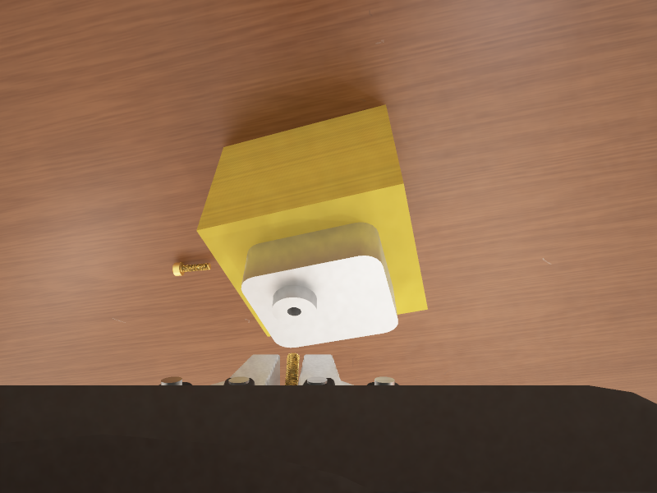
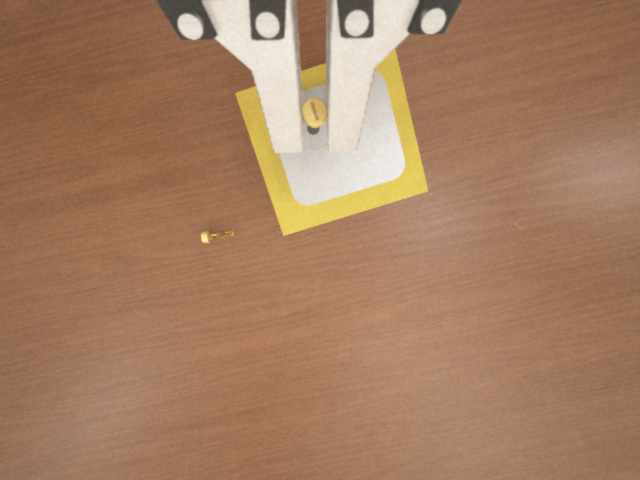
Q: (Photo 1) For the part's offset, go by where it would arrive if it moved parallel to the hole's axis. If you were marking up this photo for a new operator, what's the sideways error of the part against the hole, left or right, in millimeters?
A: Right, 0.6 mm
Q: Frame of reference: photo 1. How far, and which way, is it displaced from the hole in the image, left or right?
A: 0.6 mm right
